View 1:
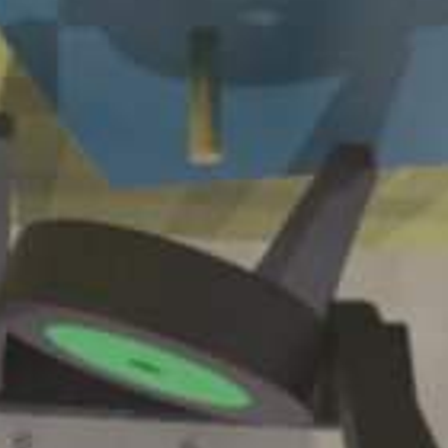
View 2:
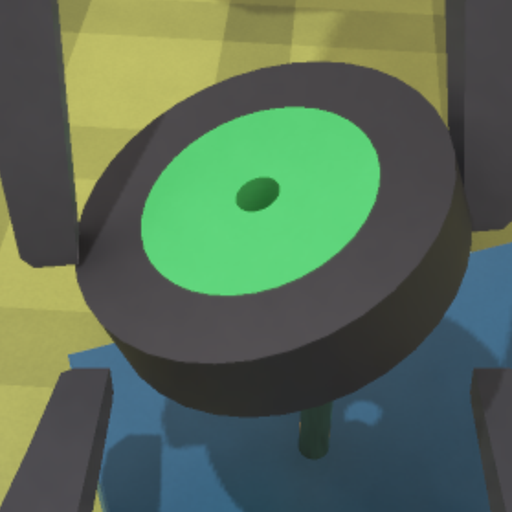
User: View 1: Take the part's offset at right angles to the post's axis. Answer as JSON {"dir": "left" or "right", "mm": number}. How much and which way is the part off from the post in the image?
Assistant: {"dir": "left", "mm": 4.4}

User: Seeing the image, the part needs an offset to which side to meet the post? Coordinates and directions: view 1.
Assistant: The right

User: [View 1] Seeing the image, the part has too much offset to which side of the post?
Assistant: The left

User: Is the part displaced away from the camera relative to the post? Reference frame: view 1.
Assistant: No

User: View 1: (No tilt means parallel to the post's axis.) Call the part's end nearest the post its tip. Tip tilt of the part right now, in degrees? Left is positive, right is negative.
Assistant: -19°

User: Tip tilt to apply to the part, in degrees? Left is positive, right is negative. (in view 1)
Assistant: +19°

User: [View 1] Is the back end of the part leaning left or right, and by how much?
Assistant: Left, 19°
